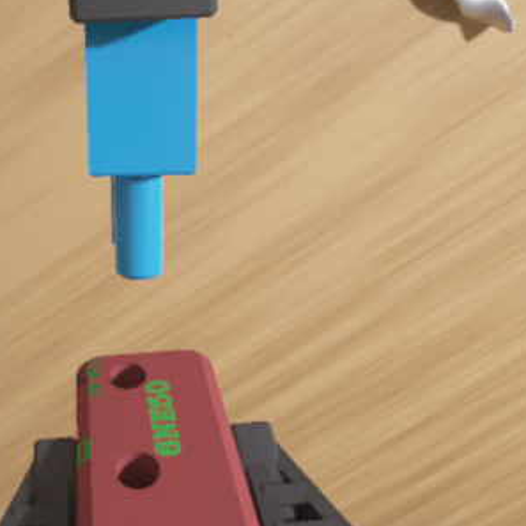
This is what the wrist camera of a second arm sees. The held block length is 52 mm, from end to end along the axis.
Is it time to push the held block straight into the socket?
Not yet. Tilt the held block's back end 20 degrees toward the viewer, pivoting on its tip. Shift the held block 0.0012 m to the left and 0.0035 m toward the viewer. Then guide it straight in.

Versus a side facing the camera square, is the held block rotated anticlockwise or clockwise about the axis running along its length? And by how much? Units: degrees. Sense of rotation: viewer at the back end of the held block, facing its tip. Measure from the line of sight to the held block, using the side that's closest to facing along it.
3 degrees anticlockwise
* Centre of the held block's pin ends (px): (134, 258)
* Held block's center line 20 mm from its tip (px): (132, 116)
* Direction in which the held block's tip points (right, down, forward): [0.02, 0.98, 0.19]
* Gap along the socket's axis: 0.0286 m
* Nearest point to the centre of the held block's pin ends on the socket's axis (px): (126, 272)
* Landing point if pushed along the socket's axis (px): (138, 402)
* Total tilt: 20 degrees
